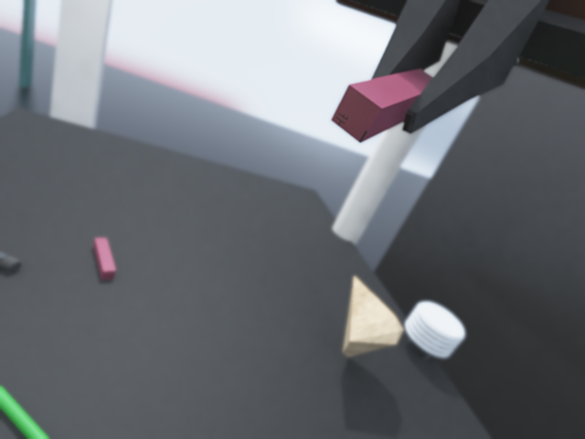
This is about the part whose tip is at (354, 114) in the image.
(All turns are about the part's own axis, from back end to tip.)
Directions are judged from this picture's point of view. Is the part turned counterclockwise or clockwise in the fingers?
clockwise
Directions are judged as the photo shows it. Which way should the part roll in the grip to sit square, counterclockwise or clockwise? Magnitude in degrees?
counterclockwise, 11°
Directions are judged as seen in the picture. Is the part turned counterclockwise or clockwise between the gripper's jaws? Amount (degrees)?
clockwise, 11°
